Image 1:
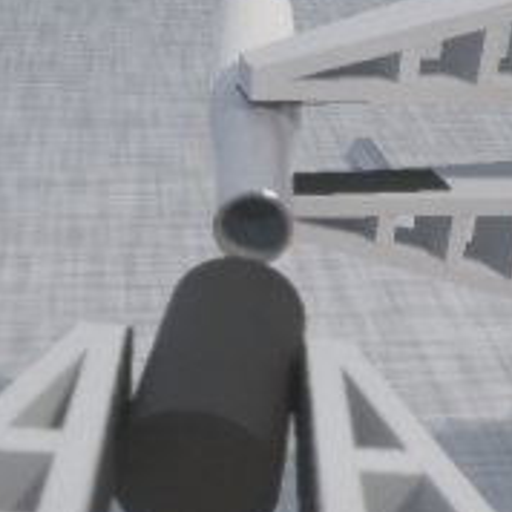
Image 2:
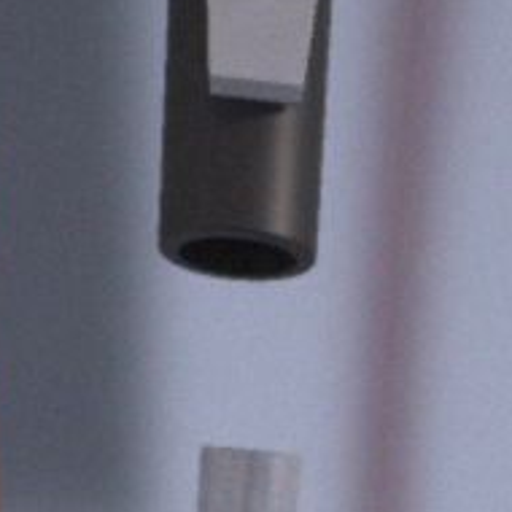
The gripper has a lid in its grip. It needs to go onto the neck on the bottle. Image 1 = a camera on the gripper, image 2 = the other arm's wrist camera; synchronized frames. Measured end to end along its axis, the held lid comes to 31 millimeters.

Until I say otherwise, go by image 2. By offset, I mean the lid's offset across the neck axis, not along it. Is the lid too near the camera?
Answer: No
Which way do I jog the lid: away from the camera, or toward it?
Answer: toward
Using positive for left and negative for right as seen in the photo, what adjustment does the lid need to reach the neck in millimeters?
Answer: -3.0 mm
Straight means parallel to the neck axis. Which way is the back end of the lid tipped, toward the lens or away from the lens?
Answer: Away from the lens
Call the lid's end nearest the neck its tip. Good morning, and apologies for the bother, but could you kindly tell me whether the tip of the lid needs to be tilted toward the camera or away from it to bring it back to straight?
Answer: Away
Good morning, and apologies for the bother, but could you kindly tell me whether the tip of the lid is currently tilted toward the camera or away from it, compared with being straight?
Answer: Toward
